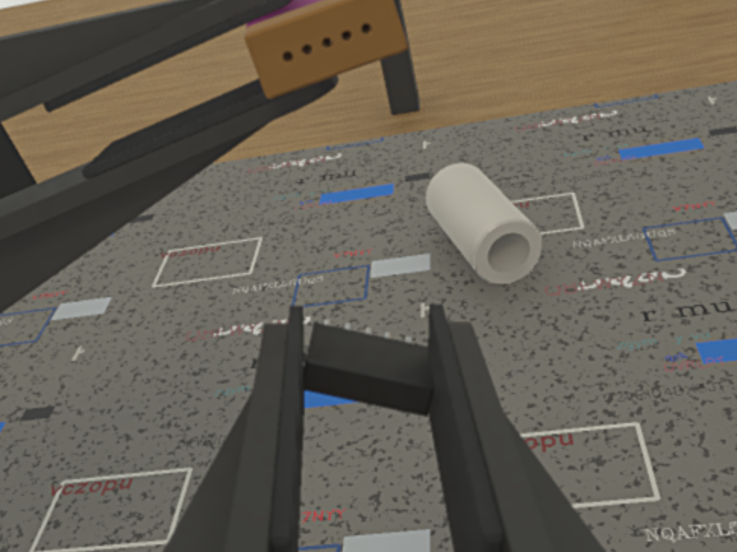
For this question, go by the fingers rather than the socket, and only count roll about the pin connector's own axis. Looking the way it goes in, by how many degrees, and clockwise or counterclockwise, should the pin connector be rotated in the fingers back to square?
It should be rotated 12° counterclockwise back to square.

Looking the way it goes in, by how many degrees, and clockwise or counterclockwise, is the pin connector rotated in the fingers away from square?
It's rotated 12° clockwise away from square.

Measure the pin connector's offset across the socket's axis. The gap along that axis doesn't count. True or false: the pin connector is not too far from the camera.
False

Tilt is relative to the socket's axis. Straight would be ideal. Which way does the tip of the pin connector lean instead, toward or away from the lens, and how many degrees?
Away from the lens, 9°

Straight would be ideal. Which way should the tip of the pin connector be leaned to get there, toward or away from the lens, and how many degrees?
Toward the lens, 9°

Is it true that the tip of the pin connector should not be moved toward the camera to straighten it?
No

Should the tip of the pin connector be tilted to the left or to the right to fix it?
The tip should be tilted to the left.

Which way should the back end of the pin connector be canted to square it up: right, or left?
It should be canted right.

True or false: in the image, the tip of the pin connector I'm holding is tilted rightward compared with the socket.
True

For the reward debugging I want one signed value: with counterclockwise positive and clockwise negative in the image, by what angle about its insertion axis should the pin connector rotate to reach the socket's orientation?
31°

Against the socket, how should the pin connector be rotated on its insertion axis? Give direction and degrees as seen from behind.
Anticlockwise 31°
